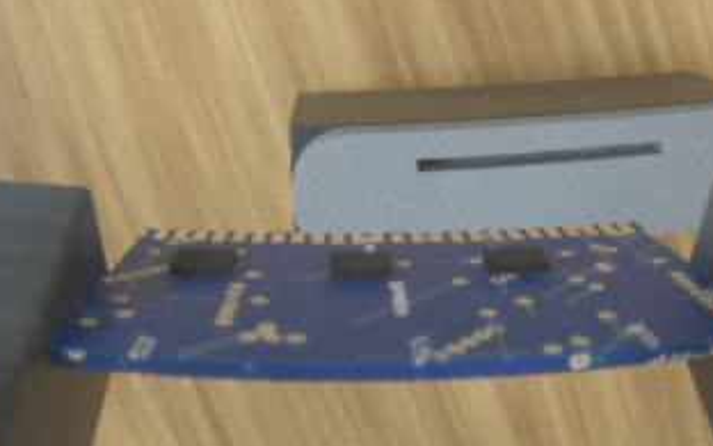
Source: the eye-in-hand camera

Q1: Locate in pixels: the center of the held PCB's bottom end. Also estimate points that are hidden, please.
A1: (394, 239)
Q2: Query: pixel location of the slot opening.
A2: (545, 158)
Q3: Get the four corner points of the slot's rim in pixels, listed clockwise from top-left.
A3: (417, 160), (664, 141), (664, 153), (418, 172)
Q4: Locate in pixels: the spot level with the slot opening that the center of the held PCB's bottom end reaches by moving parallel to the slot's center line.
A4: (364, 103)
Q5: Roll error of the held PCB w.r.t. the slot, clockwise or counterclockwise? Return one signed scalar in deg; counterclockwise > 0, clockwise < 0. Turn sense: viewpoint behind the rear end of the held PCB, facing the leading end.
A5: -2
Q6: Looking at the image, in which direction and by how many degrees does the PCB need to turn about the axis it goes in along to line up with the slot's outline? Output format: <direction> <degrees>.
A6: counterclockwise 2
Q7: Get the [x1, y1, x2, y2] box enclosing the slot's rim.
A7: [417, 141, 664, 172]
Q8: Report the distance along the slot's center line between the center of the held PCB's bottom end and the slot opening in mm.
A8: 82.9 mm
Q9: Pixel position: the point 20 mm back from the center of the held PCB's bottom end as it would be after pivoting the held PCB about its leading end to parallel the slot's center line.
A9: (412, 317)
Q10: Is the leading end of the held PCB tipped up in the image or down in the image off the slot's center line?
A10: down
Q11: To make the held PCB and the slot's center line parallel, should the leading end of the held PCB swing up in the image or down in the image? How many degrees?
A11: 3° up
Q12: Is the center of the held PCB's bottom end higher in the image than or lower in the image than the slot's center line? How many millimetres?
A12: 12.2 mm higher
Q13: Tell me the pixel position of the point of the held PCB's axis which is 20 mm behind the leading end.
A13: (409, 306)
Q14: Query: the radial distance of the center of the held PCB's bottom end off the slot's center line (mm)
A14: 39.1
